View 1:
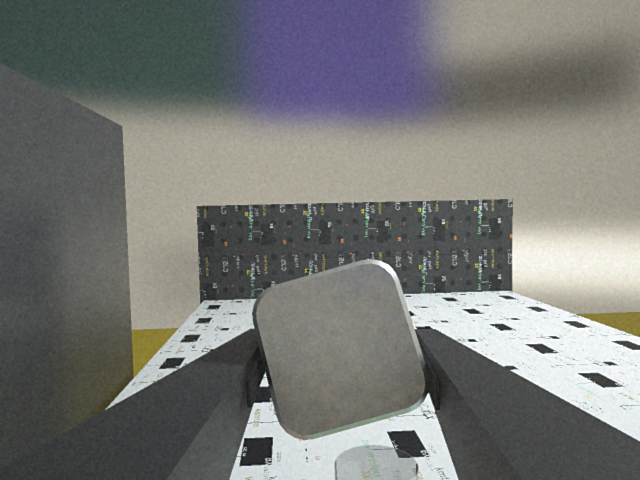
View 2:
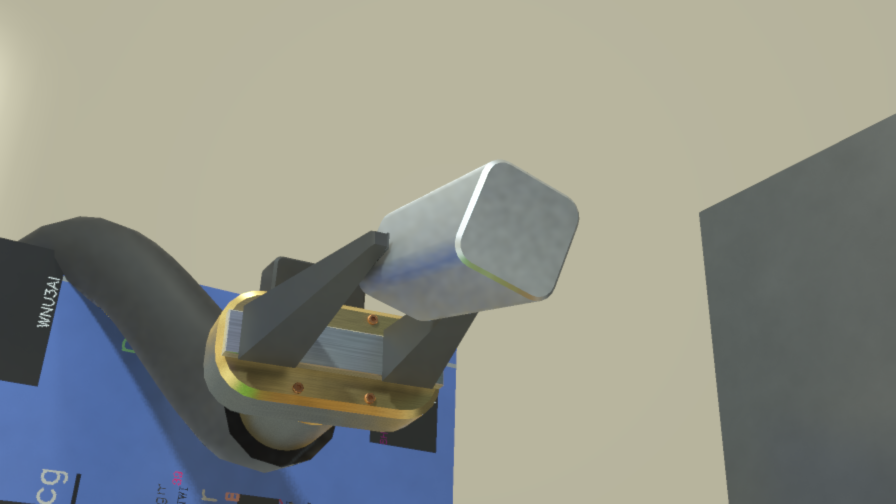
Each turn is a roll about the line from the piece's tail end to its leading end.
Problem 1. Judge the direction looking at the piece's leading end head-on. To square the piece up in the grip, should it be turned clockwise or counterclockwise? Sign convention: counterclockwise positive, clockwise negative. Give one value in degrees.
16
